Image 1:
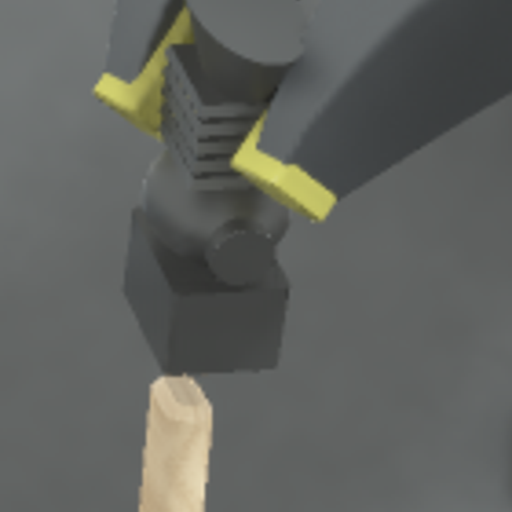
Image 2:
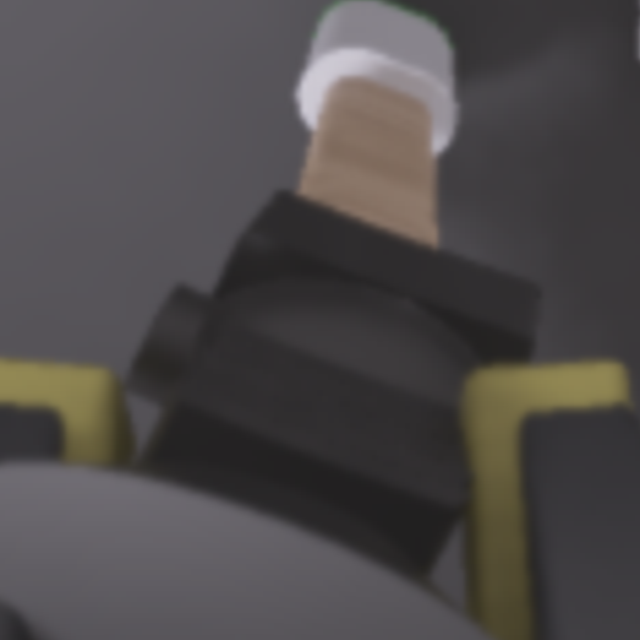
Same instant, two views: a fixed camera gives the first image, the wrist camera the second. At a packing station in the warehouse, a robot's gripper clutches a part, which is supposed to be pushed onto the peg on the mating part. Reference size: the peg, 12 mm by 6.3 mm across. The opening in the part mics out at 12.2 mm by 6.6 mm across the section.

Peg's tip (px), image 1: [183, 389]
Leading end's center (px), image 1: [199, 328]
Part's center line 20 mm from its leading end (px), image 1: [217, 195]
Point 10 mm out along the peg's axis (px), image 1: [190, 320]
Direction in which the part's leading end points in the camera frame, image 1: [0.00, 0.80, 0.60]
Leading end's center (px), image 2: [371, 320]
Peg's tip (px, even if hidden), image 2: [362, 257]
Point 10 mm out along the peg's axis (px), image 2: [357, 302]
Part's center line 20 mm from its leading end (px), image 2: [327, 420]
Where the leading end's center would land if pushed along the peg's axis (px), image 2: [374, 284]
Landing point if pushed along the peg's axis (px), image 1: [193, 382]

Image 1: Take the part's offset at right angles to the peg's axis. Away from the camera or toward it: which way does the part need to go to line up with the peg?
toward

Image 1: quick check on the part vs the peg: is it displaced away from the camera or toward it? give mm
away from the camera, 2.3 mm

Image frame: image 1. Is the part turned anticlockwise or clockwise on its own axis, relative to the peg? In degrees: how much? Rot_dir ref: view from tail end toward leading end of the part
1.8 deg anticlockwise

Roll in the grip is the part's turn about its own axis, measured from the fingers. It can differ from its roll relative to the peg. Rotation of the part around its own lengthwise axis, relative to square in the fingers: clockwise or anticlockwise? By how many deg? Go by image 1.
22.2 deg clockwise

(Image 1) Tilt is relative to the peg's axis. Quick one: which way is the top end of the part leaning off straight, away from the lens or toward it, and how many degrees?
Toward the lens, 6.3°

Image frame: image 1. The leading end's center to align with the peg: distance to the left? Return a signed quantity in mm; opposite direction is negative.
1.2

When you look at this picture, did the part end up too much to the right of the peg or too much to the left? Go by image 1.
right

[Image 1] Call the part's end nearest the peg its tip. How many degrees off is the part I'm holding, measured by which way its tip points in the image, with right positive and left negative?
-1.7°

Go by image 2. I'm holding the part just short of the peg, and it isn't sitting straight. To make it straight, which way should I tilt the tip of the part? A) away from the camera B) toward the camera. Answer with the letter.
B

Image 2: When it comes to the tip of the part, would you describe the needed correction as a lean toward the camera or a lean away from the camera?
Toward
